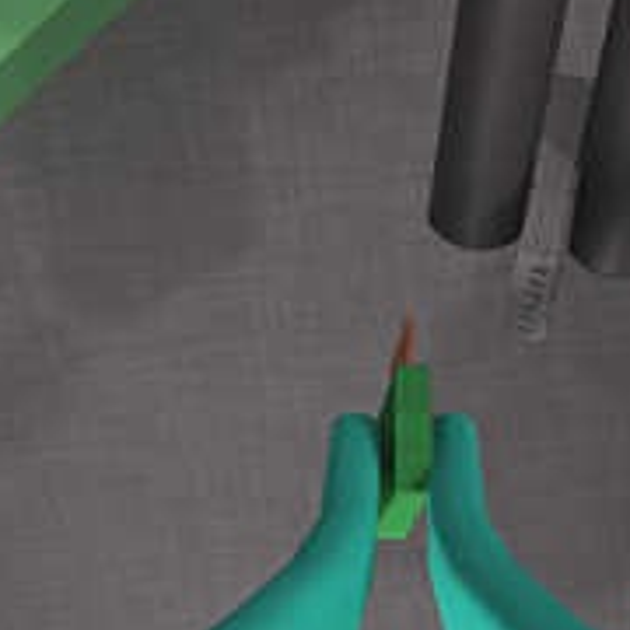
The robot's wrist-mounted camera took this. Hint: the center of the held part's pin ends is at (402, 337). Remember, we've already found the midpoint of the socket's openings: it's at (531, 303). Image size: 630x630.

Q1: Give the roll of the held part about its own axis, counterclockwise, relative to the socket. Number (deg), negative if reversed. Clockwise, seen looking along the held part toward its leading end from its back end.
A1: -9
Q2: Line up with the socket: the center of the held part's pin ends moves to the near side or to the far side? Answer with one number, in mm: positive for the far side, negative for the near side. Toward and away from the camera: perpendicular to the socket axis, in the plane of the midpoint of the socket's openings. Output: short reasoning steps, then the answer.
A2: Leading end at (402, 337), socket at (531, 303)
Gap along the axis ≈ 0.6 mm
Pushed straight in, it lands at (403, 332)
Its miss has a component of 56.4 px to the far side
Scale that way ≈ 4.26 px/mm
Offset = 56.4 / 4.26 = 13.2 mm
Answer: -13.2
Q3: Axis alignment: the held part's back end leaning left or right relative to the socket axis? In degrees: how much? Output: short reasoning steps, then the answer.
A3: Leading end at (402, 337)
20 mm back along its center line: (400, 516)
If it were straight, that would be at (357, 511)
The difference has a component of 43.2 px right
At about 9.88 px/mm, that's 43.2 / 9.88 = 4.4 mm
Its back end leans asin(4.4 / 20) = 13° that way, so its leading end points left
Answer: 13 degrees right
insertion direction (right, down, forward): [0.21, -0.82, 0.53]
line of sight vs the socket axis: 62 degrees
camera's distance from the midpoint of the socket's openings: 10.1 cm
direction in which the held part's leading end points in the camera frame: [-0.01, -0.84, 0.54]
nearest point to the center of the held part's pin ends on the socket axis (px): (530, 308)
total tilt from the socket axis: 13 degrees
